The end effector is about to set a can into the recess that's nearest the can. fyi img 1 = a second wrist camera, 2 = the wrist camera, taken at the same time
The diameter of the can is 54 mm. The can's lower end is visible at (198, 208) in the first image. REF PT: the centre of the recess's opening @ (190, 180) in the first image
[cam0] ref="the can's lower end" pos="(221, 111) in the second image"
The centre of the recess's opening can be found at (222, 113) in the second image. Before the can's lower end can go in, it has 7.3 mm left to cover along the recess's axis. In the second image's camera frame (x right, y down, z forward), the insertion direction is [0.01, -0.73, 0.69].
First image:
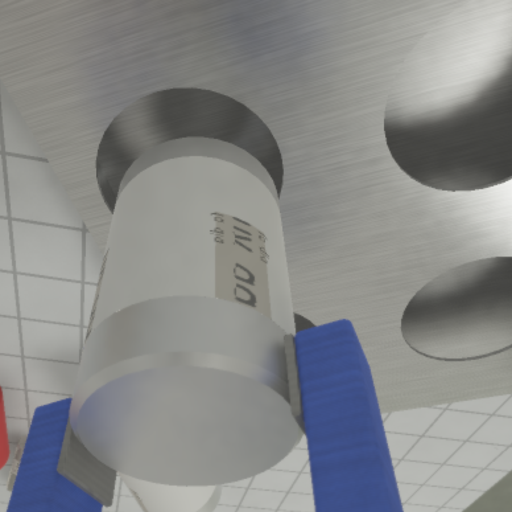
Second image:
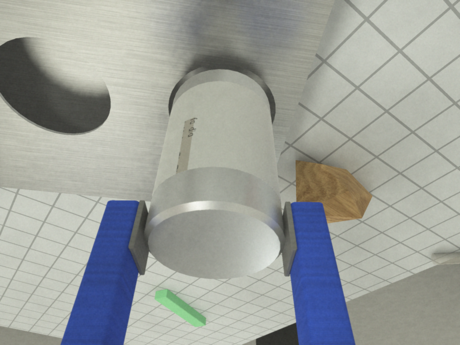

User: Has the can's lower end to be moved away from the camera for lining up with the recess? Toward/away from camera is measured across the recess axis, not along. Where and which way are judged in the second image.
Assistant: yes
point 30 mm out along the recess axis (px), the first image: (186, 235)
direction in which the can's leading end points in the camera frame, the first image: [0.00, -0.72, 0.69]
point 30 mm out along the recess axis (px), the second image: (220, 147)
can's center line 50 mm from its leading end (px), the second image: (218, 176)
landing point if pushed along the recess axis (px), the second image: (221, 103)
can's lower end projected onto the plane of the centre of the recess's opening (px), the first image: (199, 195)
